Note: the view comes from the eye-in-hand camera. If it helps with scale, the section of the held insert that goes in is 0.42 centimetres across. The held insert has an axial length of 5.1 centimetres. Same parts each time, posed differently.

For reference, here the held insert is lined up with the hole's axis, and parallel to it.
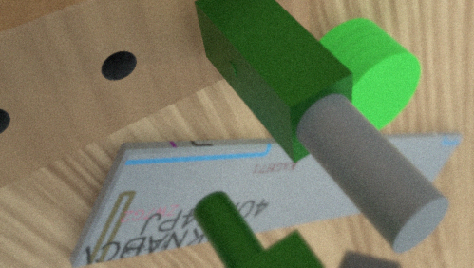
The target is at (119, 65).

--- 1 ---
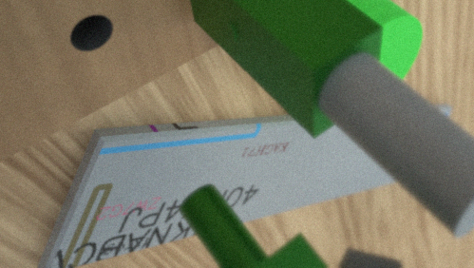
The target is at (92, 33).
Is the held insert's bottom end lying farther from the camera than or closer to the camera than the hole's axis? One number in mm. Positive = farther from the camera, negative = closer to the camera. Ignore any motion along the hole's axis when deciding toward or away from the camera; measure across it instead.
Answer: 7.6
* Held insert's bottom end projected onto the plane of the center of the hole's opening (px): (107, 82)
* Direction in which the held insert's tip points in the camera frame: [-0.65, -0.64, 0.42]

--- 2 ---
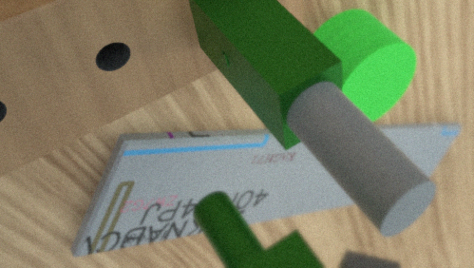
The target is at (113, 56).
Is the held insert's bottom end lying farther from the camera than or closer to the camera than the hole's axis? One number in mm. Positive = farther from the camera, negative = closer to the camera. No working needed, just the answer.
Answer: 0.1
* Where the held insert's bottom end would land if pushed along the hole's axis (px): (113, 57)
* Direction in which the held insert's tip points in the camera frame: [-0.59, -0.54, 0.60]

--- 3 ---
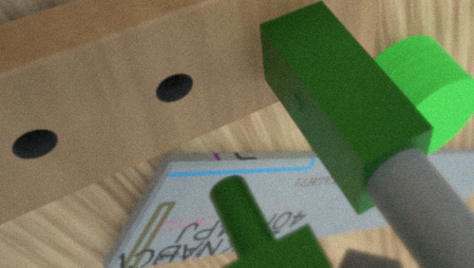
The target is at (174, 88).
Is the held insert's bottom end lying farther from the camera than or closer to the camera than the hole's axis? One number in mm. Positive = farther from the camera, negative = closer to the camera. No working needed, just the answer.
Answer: 0.1
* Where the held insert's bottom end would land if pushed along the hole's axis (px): (174, 89)
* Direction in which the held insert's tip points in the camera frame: [-0.49, -0.61, 0.62]

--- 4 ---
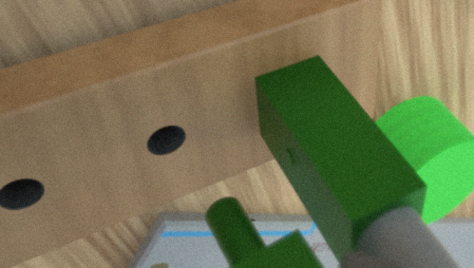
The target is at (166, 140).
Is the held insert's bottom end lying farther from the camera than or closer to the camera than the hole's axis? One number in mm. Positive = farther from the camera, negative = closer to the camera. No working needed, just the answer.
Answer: 1.4
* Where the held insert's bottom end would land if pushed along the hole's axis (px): (188, 139)
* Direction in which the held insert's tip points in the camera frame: [-0.52, -0.48, 0.71]

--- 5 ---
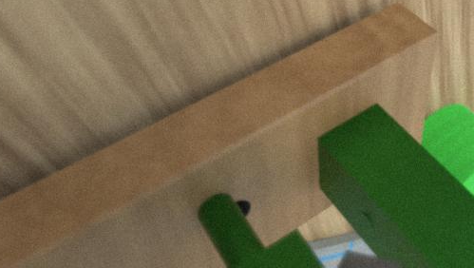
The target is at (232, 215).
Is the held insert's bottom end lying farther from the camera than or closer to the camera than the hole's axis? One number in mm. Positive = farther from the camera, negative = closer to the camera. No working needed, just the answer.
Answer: -4.2
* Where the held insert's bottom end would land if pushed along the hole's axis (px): (213, 205)
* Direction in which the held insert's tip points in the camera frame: [-0.56, -0.52, 0.64]

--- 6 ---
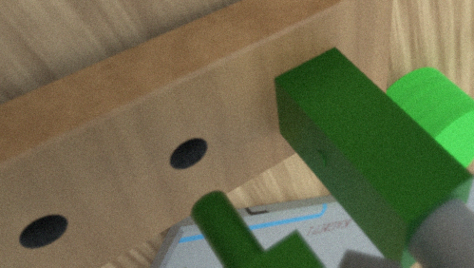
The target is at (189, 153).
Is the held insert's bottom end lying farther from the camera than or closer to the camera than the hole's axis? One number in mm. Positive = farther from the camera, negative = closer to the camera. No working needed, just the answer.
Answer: -0.9
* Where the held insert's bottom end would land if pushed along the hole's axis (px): (176, 156)
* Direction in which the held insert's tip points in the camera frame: [-0.60, -0.55, 0.58]

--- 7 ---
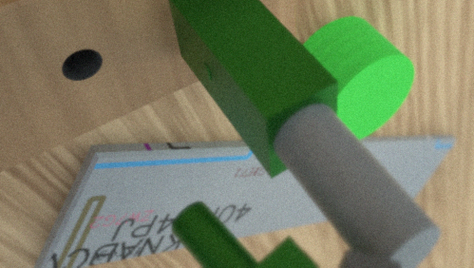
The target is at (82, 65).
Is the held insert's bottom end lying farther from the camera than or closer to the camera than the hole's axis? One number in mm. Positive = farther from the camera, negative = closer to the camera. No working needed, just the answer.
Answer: 3.1
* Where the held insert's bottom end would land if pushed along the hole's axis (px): (104, 74)
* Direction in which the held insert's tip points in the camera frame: [-0.71, -0.54, 0.46]
